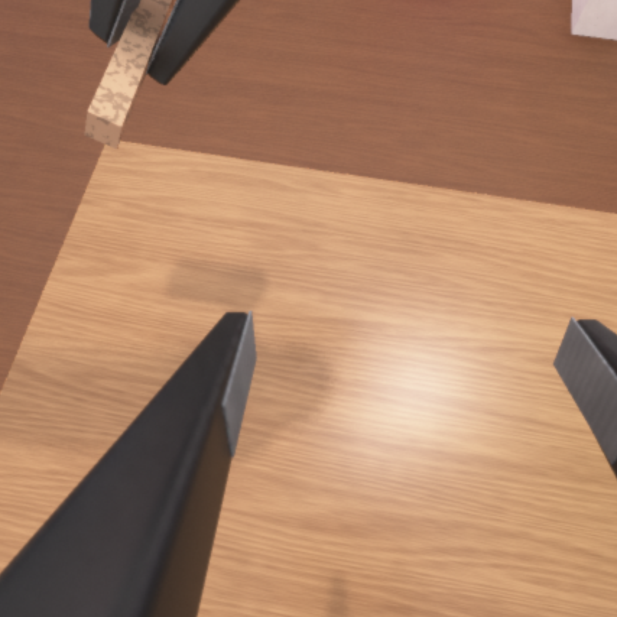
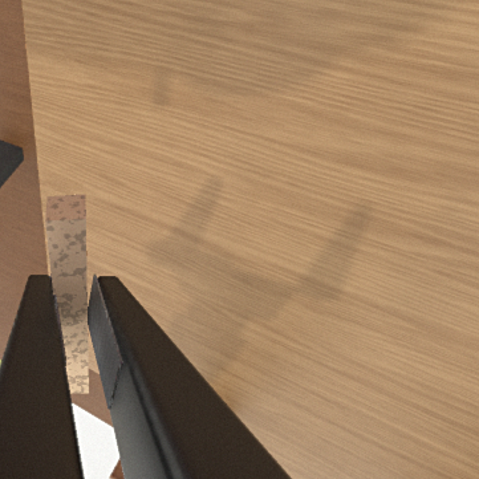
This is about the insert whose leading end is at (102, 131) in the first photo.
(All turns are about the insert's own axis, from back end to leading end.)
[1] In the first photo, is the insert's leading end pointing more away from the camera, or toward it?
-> Toward
